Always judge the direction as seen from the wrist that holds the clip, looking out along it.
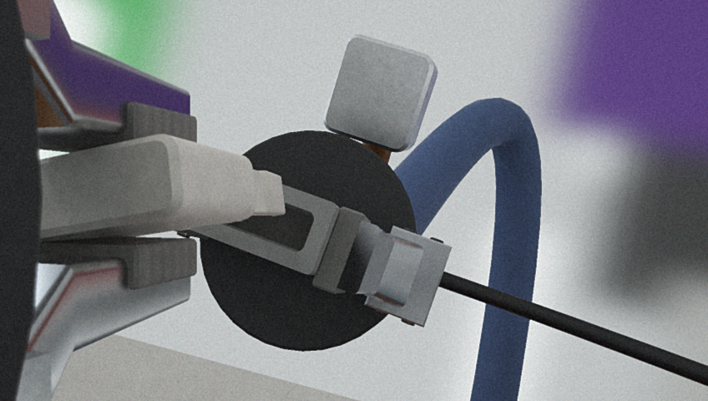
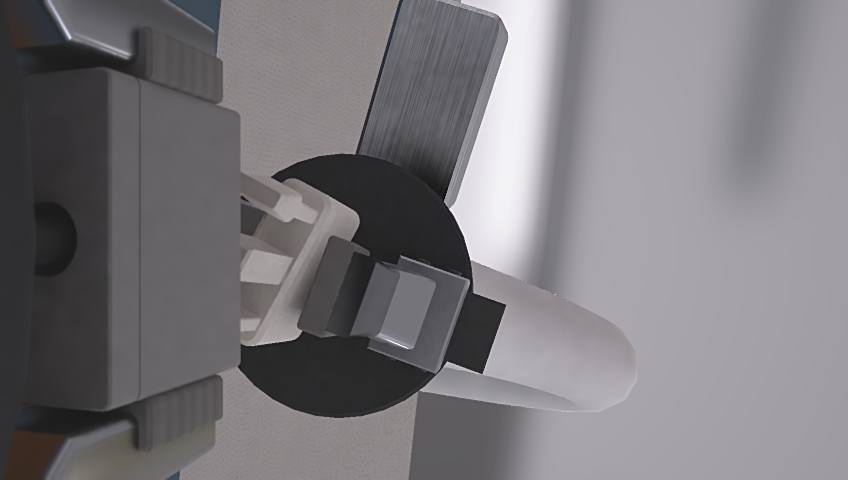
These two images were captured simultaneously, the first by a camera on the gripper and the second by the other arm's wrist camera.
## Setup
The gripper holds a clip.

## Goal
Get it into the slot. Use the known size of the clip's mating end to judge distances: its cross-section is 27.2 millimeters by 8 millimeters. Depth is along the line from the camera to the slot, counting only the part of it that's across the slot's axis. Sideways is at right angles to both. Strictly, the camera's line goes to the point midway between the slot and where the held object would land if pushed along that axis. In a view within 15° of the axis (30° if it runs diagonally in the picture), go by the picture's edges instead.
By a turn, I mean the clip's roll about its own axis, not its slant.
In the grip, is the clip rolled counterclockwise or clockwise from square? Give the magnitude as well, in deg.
Counterclockwise, 9 degrees
